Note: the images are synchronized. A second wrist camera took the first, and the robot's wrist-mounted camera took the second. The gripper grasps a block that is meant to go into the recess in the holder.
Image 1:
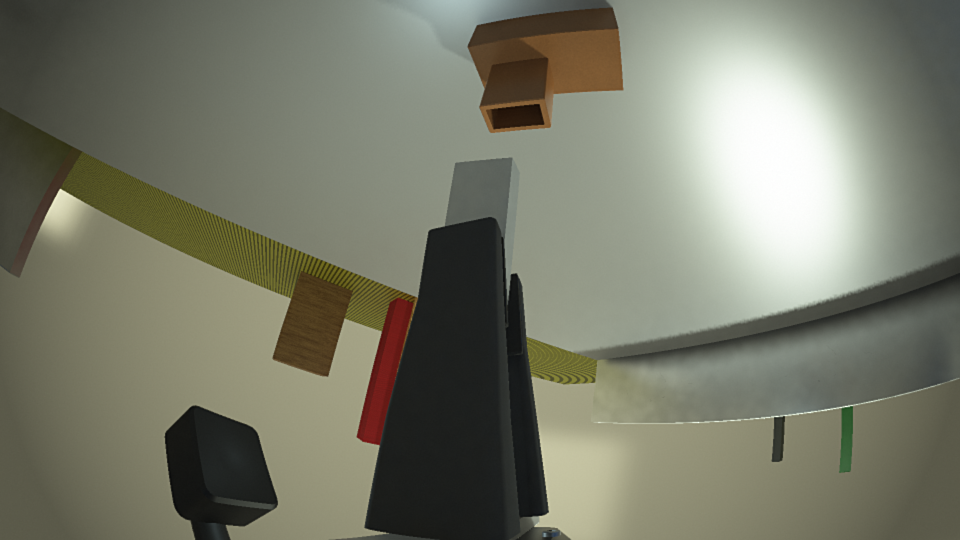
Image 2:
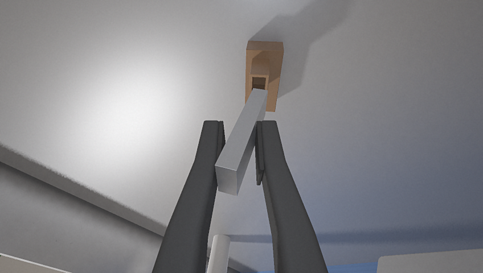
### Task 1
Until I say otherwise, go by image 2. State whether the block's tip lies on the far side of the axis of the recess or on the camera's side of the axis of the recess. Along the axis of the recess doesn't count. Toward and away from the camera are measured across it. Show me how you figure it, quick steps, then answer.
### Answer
Image 2: tip at (259, 102), recess at (258, 89)
Image 1: tip at (487, 167), recess at (515, 116)
Let g be the gap along the axis, d the offset away from image 2's camera, and s the offset to the right in image 2
s ≈ 1.5 mm
In image 2 it looks 8.1 mm out along the axis: 0.5 g + 0.87 d - 0.01 s = 8.1
In image 1 it looks 17.8 mm out along the axis: 0.65 g - 0.28 d - 0.71 s = 17.8
Solving: g = 26.5 mm, d = -5.9 mm
Answer: camera's side
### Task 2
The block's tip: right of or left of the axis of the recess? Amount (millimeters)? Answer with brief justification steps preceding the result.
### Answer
Tip at (259, 102), recess at (258, 89)
Gap along the axis ≈ 26.4 mm
Pushed straight in, it lands at (260, 82)
Its miss has a component of 1.9 px right
Scale that way ≈ 1.33 px/mm
Offset = 1.9 / 1.33 = 1.4 mm
Answer: right, 1.4 mm
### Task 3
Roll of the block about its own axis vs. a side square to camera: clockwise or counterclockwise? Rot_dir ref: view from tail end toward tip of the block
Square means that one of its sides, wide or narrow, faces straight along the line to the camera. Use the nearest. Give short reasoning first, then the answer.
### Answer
Across its tip, its midline runs from (252, 101) to (266, 103)
Square to the camera, that would run from (253, 99) to (266, 104)
So it's rolled about 15° counterclockwise
Answer: counterclockwise
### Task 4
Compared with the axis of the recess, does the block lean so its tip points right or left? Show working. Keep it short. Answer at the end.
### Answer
Tip at (259, 102)
50 mm back along its center line: (236, 158)
If it were straight, that would be at (255, 161)
The difference has a component of 19.6 px left
At about 2.12 px/mm, that's 19.6 / 2.12 = 9.2 mm
Its tail end leans asin(9.2 / 50) = 11° that way, so its tip points right
Answer: right
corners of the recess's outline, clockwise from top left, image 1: (485, 109), (539, 103), (544, 124), (493, 129)
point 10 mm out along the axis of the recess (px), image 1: (512, 134)
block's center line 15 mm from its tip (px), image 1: (482, 208)
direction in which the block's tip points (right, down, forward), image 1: [0.12, -0.96, 0.25]
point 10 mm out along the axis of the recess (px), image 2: (257, 96)
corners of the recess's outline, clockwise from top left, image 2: (252, 76), (266, 77), (263, 100), (251, 100)
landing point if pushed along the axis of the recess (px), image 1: (499, 115)
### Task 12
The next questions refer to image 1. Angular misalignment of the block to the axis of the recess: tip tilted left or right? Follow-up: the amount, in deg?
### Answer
left, 4 degrees
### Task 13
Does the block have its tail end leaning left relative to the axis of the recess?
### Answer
no
